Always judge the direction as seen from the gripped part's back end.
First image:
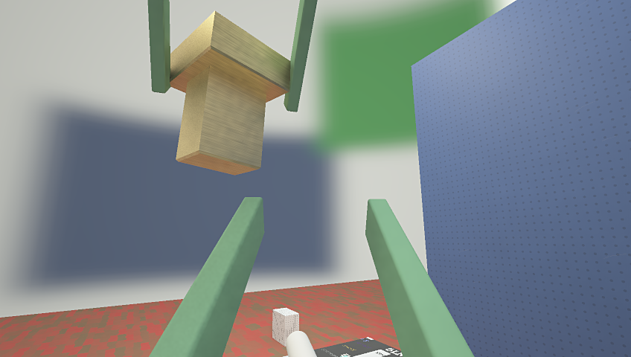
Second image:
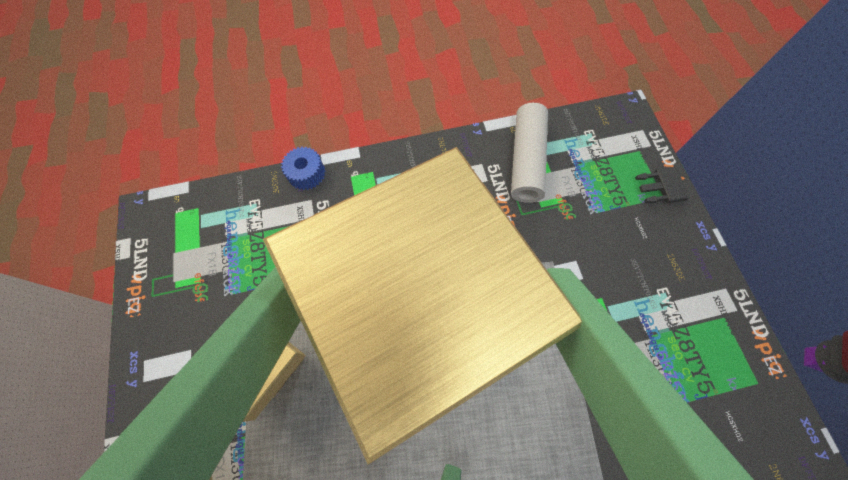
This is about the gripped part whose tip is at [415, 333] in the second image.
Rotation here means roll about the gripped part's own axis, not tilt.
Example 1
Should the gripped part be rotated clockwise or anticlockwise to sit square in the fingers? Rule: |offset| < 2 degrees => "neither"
clockwise
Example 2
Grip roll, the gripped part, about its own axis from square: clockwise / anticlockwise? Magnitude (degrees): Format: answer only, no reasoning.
anticlockwise, 31 degrees
